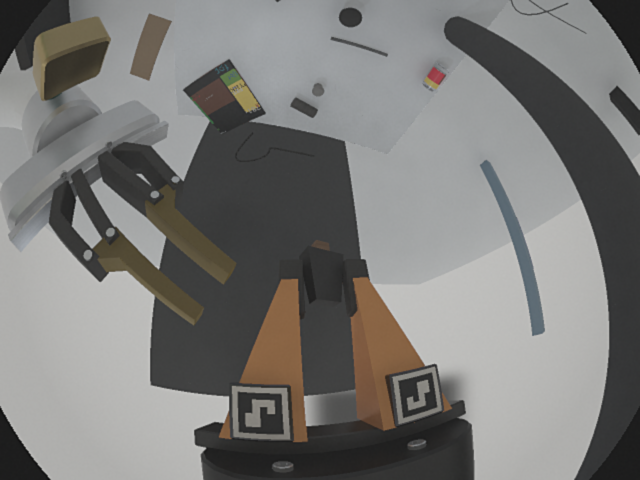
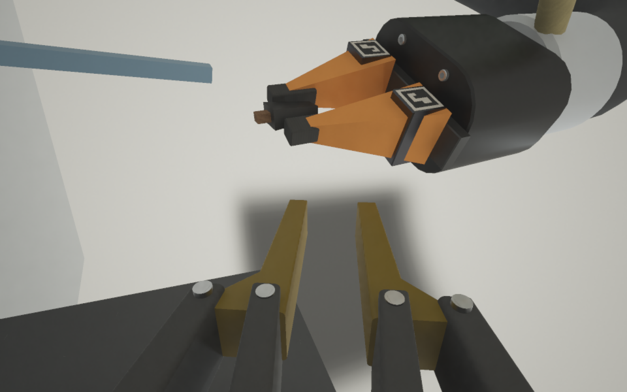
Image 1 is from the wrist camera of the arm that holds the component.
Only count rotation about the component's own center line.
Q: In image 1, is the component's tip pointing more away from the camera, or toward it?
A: Away
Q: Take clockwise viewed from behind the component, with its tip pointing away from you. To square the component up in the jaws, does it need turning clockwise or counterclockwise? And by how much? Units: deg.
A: Counterclockwise, 23°
